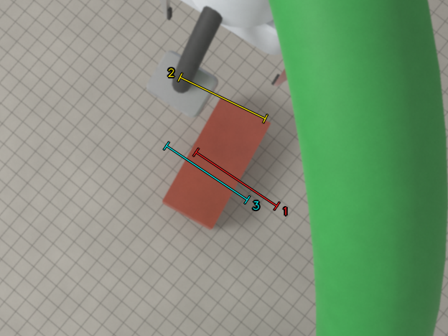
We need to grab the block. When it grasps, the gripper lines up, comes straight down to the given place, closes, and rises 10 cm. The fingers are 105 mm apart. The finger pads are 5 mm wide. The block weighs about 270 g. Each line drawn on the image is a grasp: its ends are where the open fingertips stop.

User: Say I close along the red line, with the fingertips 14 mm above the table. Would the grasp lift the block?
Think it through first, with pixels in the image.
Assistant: Open fingertips: (195, 152) and (276, 206)
Way in: a finger hits the block at (196, 146).
Answer: No
